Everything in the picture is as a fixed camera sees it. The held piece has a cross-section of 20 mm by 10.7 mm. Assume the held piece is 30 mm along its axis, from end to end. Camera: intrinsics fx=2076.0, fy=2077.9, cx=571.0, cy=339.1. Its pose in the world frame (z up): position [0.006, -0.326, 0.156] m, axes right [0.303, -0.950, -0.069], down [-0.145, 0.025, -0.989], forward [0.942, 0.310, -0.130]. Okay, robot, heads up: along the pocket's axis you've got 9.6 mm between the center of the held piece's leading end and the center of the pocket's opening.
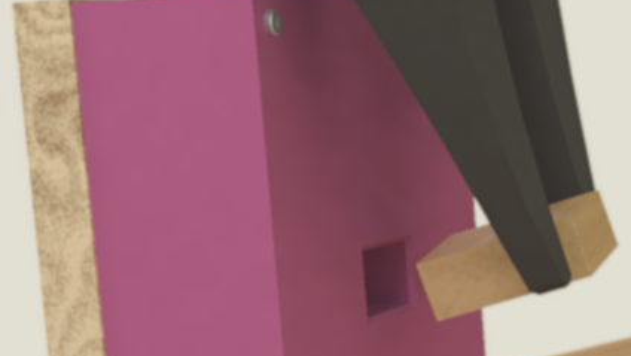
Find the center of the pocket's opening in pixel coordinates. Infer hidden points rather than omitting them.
(389, 278)
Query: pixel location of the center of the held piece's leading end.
(443, 277)
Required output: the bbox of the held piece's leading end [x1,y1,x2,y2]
[415, 235, 470, 321]
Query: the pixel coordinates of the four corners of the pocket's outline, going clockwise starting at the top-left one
(364, 251), (409, 239), (414, 303), (369, 318)
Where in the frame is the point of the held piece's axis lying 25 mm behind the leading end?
(570, 239)
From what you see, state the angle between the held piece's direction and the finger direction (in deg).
90 degrees
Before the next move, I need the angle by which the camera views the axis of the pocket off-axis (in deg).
67 degrees
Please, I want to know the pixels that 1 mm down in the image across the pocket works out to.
5.6
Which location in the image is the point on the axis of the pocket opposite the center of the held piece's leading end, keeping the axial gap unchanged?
(439, 276)
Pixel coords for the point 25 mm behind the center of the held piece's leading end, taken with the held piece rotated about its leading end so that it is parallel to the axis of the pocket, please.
(576, 272)
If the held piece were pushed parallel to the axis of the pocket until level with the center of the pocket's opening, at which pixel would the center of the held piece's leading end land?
(393, 279)
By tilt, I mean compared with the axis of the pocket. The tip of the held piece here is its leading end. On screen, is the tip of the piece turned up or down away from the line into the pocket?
down
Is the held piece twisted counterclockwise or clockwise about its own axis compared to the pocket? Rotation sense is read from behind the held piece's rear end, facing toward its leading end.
Counterclockwise
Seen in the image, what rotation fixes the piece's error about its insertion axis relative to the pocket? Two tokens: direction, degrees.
clockwise 10
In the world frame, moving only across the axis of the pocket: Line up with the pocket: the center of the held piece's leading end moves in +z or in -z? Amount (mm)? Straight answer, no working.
+z, 0.4 mm
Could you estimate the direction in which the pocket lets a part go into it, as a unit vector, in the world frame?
[0.00, 1.00, 0.00]
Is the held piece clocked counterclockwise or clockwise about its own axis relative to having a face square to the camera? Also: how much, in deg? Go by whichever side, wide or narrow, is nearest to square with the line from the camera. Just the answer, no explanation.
Counterclockwise, 10 degrees
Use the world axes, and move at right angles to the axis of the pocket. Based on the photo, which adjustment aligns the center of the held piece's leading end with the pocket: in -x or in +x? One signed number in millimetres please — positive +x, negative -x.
-1.8
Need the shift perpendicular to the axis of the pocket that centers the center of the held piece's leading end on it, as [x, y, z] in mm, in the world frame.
[-1.8, 0.0, 0.4]
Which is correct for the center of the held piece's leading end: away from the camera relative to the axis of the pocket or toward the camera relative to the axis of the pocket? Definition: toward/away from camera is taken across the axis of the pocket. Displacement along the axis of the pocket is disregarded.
Away
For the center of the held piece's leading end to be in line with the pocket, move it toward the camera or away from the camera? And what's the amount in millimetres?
Toward, 1.8 mm
